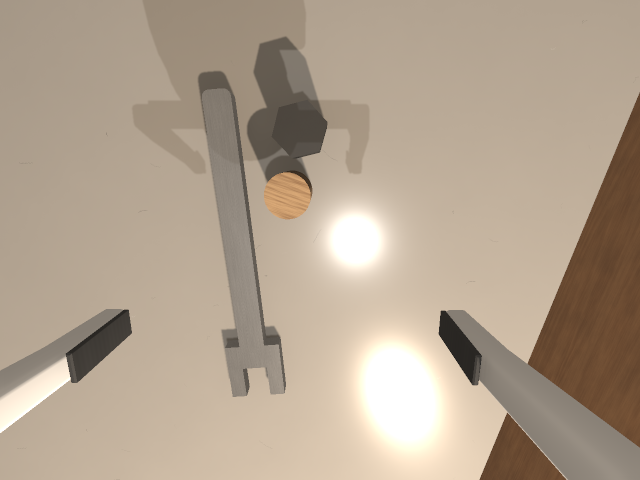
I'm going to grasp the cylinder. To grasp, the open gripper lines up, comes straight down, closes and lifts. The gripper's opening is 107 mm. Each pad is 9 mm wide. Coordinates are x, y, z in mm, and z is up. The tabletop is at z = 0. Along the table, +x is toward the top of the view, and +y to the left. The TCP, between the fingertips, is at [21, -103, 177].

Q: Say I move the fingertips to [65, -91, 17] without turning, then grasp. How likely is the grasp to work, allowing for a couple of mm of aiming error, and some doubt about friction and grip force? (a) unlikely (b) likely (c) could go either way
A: c

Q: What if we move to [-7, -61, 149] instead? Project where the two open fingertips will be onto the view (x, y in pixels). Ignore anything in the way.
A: [81, 349] and [318, 350]

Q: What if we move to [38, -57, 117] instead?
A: [103, 236] and [312, 237]

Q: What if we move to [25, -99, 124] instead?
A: [182, 265] and [397, 266]

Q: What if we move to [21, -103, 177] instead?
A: [131, 321] and [439, 322]

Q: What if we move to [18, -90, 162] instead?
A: [120, 311] and [392, 312]

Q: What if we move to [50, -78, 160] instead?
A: [81, 231] and [364, 231]

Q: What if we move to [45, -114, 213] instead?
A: [81, 298] and [554, 299]

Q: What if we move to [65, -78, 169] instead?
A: [54, 191] and [367, 191]
